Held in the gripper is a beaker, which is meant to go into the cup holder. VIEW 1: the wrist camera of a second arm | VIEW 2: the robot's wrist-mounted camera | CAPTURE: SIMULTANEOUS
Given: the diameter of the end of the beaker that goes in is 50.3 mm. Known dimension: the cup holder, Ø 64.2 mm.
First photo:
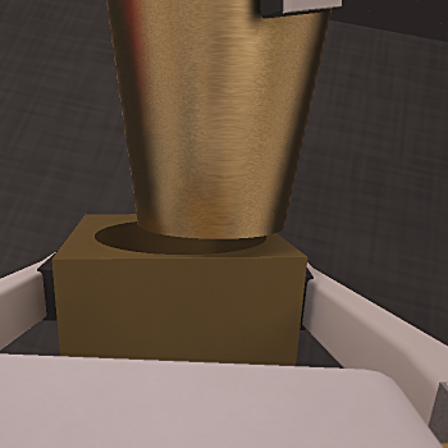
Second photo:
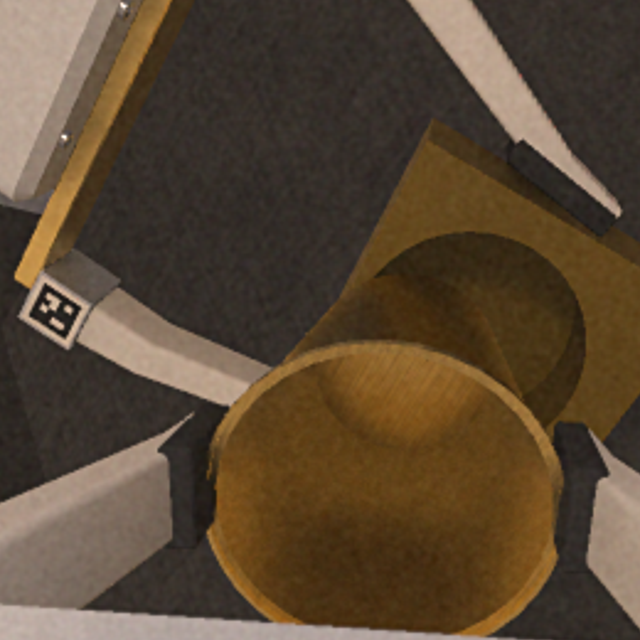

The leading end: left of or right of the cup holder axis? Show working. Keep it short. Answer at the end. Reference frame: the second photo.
Leading end at (404, 367), cup holder at (465, 352)
Gap along the axis ≈ 6.4 mm
Pushed straight in, it lands at (405, 358)
Its miss has a component of 59.3 px left
Scale that way ≈ 3.67 px/mm
Offset = 59.3 / 3.67 = 16.2 mm
Final answer: Left
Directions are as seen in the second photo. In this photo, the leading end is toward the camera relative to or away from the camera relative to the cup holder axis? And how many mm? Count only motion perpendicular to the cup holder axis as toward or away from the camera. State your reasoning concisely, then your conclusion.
The second photo: leading end at (404, 367), cup holder at (465, 352)
The first photo: leading end at (210, 223), cup holder at (180, 234)
Let g be the gap along the axis, d the offset away from the second photo's camera, and s the offset to the right in the second photo
s ≈ -16.2 mm
In the second photo it looks 3.5 mm out along the axis: 0.36 g + 0.93 d + 0.08 s = 3.5
In the first photo it looks 3.7 mm out along the axis: 0.98 g + 0.1 d + 0.17 s = 3.7
Solving: g = 6.3 mm, d = 2.7 mm
Final answer: Away, 2.7 mm
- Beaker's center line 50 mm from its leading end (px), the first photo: (216, 62)
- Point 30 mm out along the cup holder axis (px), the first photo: (181, 150)
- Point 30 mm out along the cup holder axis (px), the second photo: (465, 398)
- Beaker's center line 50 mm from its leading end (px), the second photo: (391, 453)
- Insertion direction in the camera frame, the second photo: [0.09, -0.54, 0.83]
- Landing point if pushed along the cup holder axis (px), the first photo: (209, 241)
